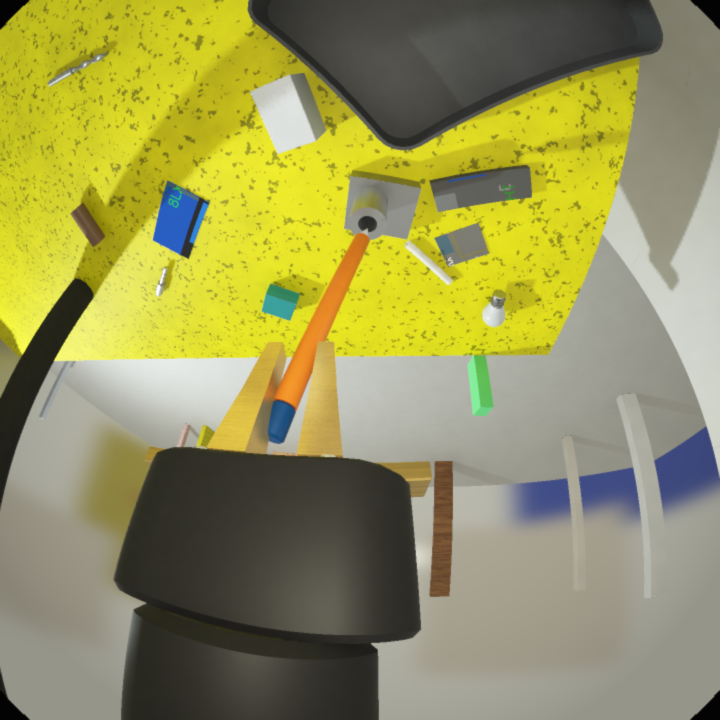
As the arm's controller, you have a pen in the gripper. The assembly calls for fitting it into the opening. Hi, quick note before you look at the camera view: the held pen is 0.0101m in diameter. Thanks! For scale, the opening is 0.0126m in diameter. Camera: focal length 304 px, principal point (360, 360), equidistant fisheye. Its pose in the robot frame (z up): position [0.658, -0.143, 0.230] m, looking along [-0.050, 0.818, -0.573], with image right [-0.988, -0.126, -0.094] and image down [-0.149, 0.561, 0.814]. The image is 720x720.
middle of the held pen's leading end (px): (367, 229)
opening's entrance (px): (367, 224)
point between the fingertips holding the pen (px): (301, 349)
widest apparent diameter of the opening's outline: 19 px
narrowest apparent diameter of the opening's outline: 16 px
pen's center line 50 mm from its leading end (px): (344, 275)
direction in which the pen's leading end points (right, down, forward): [0.26, -0.79, 0.55]
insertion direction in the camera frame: [0.09, -0.81, 0.57]
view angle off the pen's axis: 33 deg
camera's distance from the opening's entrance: 20.5 cm
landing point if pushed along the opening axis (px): (367, 225)
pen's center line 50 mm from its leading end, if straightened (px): (359, 276)
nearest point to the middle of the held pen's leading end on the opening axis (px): (367, 227)
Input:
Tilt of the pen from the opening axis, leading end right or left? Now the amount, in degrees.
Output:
right, 10 deg
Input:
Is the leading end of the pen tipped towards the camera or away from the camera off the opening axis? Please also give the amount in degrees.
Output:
towards, 1 deg
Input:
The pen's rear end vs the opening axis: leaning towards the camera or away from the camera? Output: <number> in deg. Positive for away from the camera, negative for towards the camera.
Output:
1
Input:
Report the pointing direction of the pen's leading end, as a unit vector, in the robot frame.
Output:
[-0.17, -0.02, -0.99]
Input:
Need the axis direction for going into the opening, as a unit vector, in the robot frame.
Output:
[0.00, 0.00, -1.00]
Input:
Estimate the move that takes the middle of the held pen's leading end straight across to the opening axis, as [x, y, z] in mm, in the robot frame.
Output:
[0.3, -1.1, 0.0]
